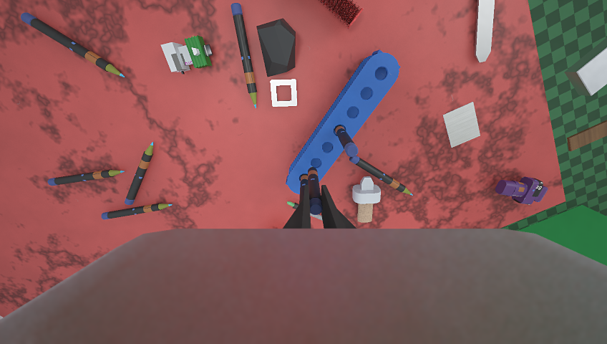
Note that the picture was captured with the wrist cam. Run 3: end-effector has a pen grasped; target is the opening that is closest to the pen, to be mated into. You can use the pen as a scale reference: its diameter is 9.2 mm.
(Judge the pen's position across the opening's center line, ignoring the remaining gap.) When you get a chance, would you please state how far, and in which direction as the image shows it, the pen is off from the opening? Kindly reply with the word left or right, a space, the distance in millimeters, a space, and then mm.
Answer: left 4.2 mm

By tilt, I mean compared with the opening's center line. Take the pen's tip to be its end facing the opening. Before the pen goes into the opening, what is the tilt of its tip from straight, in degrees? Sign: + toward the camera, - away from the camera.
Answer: -4°
